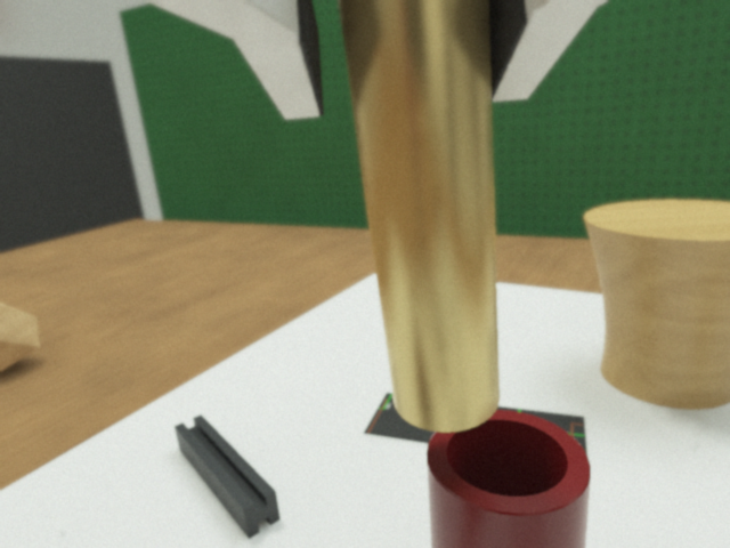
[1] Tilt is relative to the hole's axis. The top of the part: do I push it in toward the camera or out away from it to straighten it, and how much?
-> Out away from the camera, 7 degrees
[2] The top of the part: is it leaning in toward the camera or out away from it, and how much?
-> In toward the camera, 7 degrees
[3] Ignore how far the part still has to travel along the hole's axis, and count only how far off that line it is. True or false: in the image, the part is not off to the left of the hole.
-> False
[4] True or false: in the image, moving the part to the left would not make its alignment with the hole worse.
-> False
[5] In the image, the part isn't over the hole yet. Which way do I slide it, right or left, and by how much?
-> Right, 13.3 mm
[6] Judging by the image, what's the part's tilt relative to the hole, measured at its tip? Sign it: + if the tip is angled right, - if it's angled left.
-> 2°
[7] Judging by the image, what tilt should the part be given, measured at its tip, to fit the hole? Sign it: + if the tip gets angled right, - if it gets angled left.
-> -2°
